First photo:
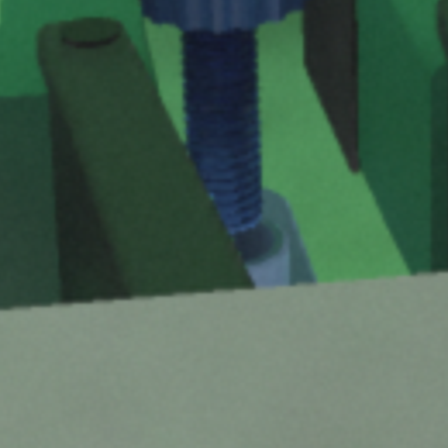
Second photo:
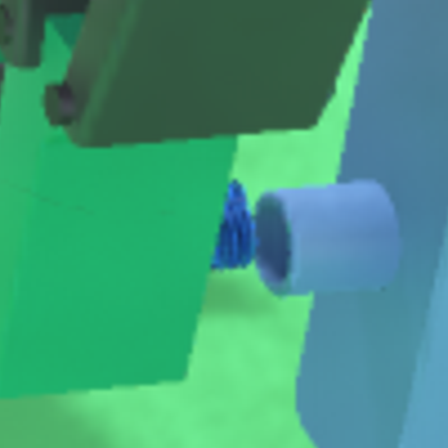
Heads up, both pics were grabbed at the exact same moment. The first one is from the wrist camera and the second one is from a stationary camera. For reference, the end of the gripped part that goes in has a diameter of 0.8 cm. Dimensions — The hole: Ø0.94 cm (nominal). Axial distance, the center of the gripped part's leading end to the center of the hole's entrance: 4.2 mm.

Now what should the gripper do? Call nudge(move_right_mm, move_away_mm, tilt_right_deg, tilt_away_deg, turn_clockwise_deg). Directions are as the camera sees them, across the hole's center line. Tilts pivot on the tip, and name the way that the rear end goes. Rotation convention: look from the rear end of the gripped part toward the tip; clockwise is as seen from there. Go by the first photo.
nudge(0.4, 2.4, 0, 0, 0)
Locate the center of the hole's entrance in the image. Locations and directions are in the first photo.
[230, 238]
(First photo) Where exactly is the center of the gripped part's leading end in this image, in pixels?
[225, 214]
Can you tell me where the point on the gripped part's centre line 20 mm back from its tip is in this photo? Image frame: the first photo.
[218, 36]
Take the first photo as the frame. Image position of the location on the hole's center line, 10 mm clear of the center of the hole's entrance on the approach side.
[227, 152]
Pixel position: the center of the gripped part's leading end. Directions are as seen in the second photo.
[242, 233]
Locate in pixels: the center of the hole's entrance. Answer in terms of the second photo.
[271, 243]
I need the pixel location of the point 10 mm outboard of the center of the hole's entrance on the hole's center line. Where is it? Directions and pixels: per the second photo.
[188, 251]
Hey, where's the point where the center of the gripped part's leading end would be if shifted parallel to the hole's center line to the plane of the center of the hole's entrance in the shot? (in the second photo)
[277, 230]
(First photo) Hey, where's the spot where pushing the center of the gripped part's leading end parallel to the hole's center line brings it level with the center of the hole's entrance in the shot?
[226, 251]
